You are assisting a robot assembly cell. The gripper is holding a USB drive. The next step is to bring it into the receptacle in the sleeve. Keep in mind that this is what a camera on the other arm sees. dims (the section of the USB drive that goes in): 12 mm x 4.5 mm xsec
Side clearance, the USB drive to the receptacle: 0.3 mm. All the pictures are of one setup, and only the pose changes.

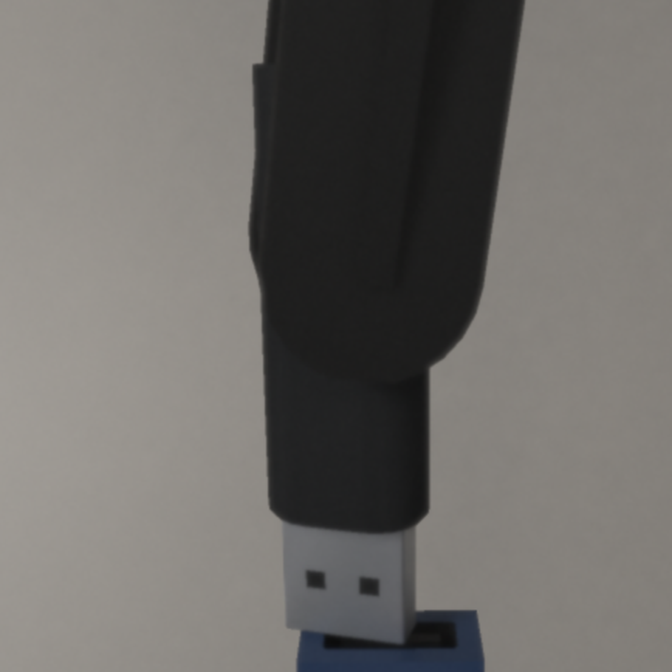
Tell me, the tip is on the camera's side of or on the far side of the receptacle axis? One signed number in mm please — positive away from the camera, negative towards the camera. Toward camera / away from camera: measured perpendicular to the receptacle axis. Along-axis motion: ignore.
2

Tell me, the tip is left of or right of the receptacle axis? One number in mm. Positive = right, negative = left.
-4

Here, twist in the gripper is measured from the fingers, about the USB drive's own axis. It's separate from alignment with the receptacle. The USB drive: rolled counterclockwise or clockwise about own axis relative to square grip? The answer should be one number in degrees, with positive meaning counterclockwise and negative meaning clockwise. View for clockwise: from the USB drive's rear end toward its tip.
-25.6

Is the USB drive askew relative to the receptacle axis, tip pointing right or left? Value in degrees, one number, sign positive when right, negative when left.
0.0

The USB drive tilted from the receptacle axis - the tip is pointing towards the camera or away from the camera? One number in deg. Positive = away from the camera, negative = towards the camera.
0.0

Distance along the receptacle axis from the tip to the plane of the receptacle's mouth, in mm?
0 mm

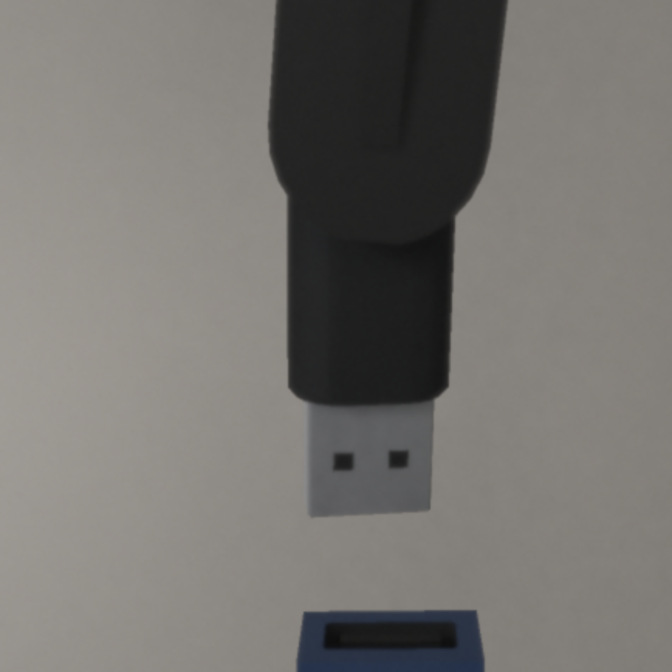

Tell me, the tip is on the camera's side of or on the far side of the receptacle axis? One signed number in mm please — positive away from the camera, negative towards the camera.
6

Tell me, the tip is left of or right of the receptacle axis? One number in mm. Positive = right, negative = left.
-2

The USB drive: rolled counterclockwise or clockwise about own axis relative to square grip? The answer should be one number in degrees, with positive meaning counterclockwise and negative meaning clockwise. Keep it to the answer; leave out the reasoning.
9.7

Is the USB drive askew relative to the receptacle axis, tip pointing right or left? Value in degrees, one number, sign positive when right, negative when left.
-1.7

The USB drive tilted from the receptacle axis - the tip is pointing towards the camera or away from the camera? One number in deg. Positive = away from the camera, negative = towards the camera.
1.3

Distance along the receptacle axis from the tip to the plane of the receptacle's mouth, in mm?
11 mm
